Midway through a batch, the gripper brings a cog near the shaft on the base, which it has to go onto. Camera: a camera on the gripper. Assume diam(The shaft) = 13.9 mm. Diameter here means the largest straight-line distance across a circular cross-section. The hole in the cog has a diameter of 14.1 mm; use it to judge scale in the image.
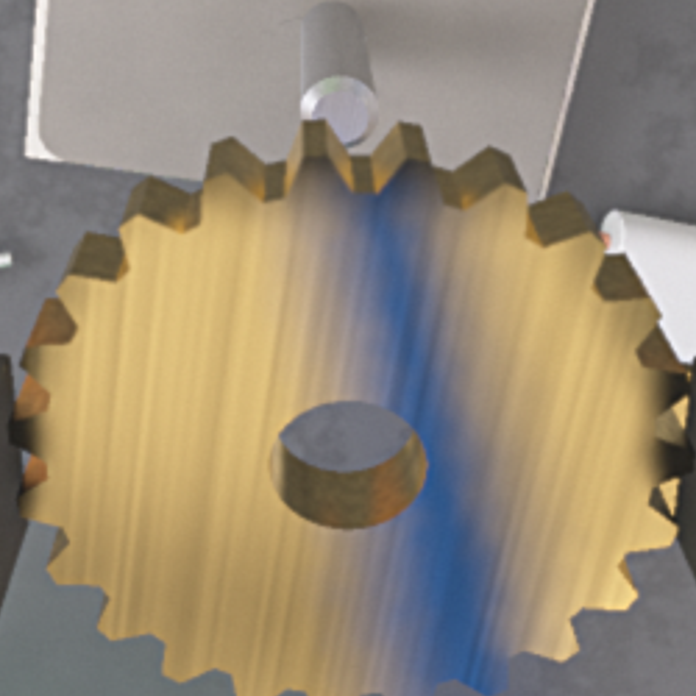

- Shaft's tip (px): (340, 117)
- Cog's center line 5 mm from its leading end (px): (346, 447)
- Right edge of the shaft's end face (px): (368, 115)
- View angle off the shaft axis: 22°
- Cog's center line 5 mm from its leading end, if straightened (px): (346, 446)
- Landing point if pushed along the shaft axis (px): (325, 95)
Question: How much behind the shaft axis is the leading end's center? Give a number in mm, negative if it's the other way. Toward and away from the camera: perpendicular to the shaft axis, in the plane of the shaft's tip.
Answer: -4.3
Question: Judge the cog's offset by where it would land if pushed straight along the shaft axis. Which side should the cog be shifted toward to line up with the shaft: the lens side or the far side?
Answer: the far side
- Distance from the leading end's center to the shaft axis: 4.8 mm
